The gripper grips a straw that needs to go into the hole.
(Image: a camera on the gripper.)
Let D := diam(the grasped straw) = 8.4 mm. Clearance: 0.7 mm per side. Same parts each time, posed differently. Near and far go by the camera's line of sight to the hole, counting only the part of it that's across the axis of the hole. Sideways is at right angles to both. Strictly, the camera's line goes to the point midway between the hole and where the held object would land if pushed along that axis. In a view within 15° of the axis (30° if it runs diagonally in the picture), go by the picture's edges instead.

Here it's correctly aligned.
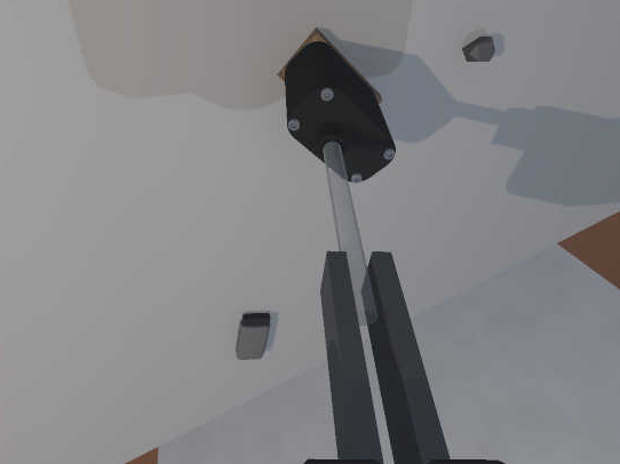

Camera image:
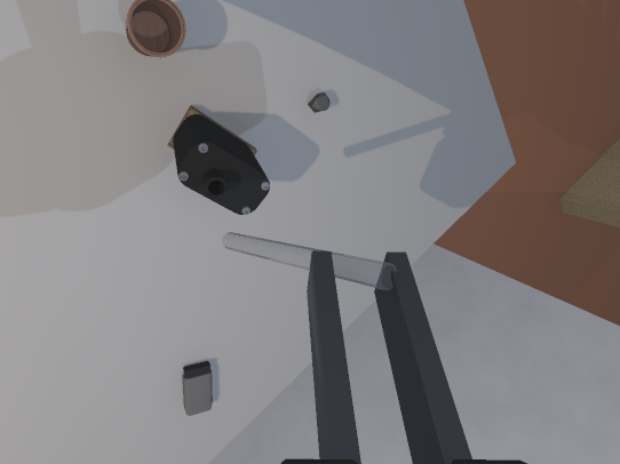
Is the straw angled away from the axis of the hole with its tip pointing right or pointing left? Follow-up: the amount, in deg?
28° left
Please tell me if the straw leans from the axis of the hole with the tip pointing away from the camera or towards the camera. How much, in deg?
17° away
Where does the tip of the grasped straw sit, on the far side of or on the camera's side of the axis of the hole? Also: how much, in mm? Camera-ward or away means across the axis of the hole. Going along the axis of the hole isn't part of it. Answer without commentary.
1 mm to the far side
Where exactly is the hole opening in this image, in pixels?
(216, 187)
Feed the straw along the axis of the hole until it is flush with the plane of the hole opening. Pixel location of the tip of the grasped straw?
(214, 190)
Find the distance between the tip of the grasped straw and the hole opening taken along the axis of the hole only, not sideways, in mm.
55

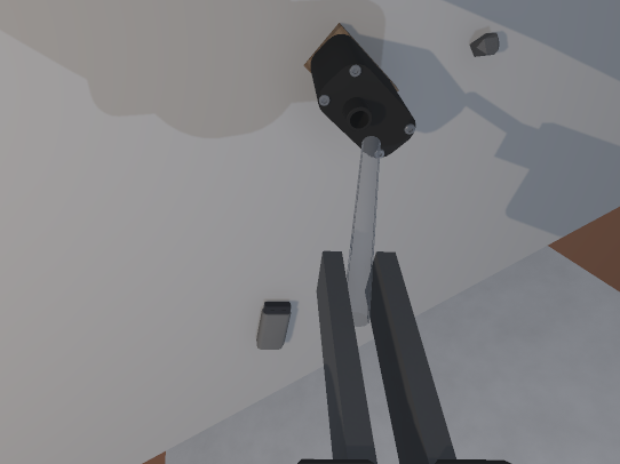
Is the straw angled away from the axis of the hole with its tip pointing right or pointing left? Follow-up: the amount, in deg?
15° right
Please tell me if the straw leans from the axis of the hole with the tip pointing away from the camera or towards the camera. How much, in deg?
1° towards
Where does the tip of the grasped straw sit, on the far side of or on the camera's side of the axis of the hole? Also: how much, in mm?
2 mm to the camera's side
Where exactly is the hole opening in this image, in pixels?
(359, 119)
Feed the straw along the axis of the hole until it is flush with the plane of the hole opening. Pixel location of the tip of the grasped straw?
(360, 116)
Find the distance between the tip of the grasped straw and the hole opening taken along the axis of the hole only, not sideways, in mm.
30

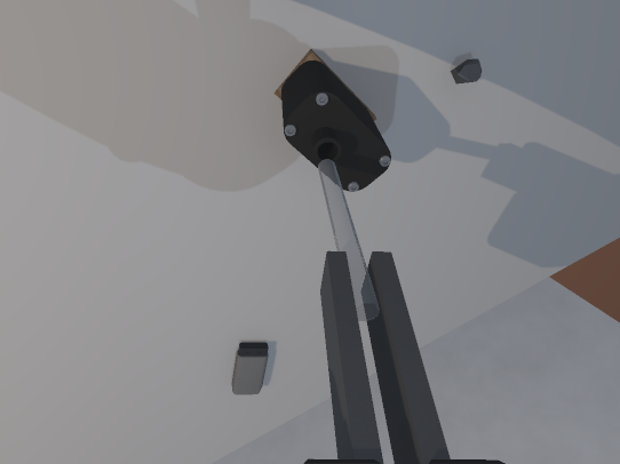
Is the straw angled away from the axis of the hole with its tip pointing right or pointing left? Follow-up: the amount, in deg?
1° left
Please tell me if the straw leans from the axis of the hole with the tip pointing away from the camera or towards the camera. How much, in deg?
0°
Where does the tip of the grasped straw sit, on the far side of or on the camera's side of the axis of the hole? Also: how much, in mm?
8 mm to the far side
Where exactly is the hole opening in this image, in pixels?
(327, 151)
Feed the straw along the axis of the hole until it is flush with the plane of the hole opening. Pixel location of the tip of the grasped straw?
(326, 166)
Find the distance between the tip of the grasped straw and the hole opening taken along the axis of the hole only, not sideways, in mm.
1

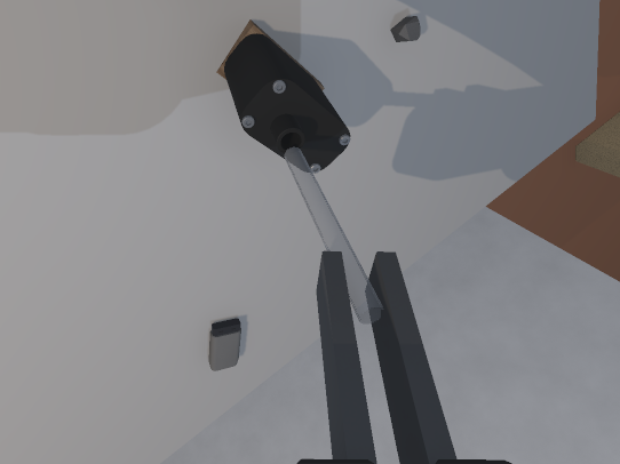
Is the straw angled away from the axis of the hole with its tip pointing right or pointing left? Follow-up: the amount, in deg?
1° left
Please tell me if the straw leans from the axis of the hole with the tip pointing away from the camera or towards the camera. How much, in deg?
2° away
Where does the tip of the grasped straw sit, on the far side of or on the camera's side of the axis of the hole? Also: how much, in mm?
7 mm to the far side
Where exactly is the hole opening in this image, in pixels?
(291, 141)
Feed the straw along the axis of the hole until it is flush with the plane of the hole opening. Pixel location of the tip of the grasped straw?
(292, 154)
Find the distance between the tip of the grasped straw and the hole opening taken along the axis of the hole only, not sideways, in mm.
1

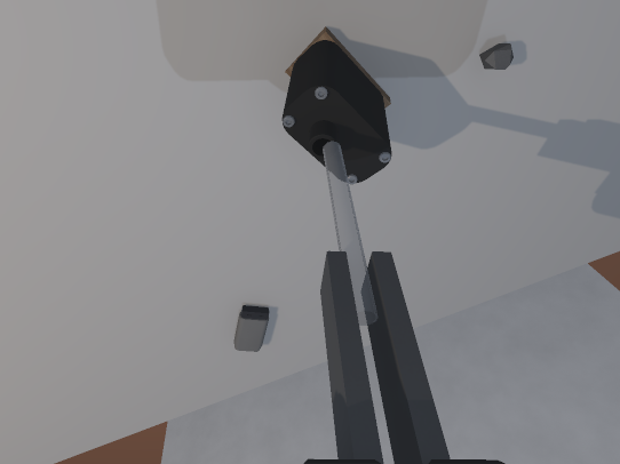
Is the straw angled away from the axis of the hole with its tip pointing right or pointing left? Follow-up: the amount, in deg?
7° left
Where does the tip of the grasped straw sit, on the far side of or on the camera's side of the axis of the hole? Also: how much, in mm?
0 mm
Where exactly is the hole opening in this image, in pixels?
(322, 147)
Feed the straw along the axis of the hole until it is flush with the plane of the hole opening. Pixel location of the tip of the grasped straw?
(331, 148)
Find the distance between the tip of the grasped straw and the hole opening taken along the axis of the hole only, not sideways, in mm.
1

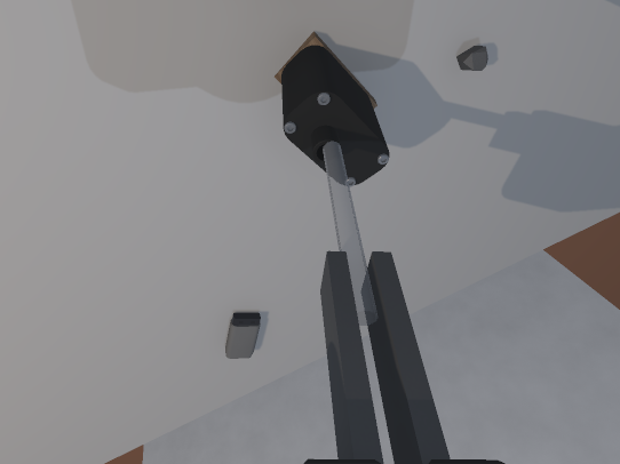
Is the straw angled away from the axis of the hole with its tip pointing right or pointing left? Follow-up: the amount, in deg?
0°
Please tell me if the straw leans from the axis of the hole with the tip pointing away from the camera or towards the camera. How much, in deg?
0°
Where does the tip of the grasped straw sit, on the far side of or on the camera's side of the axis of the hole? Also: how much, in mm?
2 mm to the camera's side
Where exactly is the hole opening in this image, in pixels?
(326, 152)
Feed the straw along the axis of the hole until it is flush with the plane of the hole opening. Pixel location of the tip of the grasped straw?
(331, 148)
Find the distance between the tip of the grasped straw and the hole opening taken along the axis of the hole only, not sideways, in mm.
1

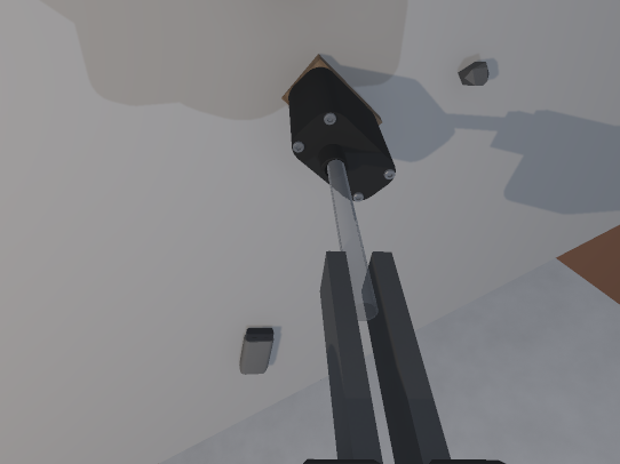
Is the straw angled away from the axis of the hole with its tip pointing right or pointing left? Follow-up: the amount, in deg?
0°
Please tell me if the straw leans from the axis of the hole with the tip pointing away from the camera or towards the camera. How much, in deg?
7° away
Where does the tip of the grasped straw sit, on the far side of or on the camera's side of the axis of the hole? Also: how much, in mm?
2 mm to the camera's side
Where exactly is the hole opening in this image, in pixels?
(334, 169)
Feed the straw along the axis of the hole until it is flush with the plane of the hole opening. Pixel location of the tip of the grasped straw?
(335, 165)
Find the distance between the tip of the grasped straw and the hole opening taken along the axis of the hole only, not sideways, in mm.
1
